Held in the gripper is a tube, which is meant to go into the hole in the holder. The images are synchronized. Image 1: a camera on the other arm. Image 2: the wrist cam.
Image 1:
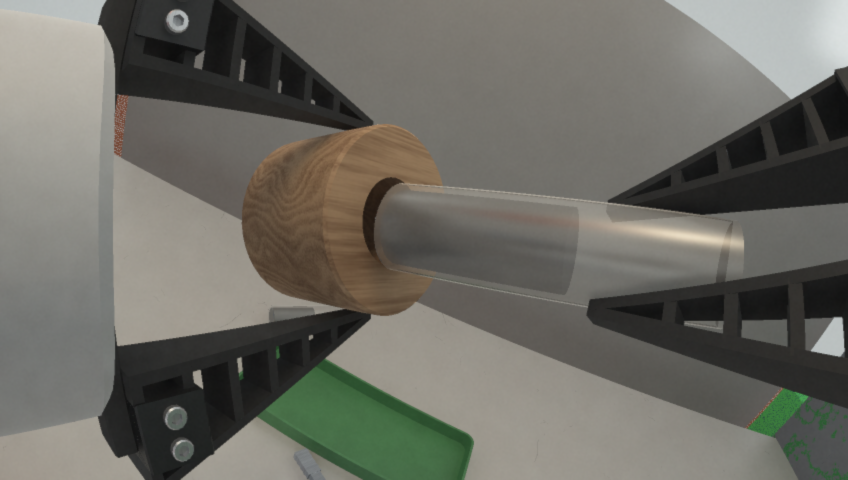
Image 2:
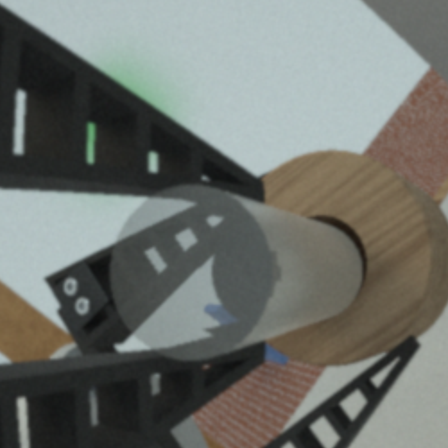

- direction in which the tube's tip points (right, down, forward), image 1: [-0.87, -0.13, 0.48]
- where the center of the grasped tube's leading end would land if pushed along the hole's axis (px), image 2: (318, 271)
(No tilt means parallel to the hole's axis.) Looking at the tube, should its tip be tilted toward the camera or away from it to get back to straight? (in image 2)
toward
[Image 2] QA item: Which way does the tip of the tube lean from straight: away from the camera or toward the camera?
The tip leans 8.1° away from the camera.
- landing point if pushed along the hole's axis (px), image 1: (389, 226)
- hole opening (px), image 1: (392, 221)
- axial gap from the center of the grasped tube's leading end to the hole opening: 2.9 mm
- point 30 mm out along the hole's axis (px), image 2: (277, 261)
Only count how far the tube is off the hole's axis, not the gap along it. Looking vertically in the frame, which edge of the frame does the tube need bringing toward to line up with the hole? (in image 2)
The top edge
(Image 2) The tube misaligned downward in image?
Yes
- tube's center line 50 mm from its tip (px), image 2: (264, 272)
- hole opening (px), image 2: (319, 264)
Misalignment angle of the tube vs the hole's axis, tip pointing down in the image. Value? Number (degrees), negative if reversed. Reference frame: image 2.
-0.5
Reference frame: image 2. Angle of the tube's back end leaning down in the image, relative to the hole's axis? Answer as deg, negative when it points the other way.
0.5
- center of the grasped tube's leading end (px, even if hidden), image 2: (315, 271)
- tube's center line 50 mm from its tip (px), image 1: (565, 250)
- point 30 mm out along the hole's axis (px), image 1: (481, 222)
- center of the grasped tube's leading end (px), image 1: (397, 226)
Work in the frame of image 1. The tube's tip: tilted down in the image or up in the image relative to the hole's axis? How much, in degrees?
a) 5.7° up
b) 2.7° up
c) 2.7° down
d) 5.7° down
a
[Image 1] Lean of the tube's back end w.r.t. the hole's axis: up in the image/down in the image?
down
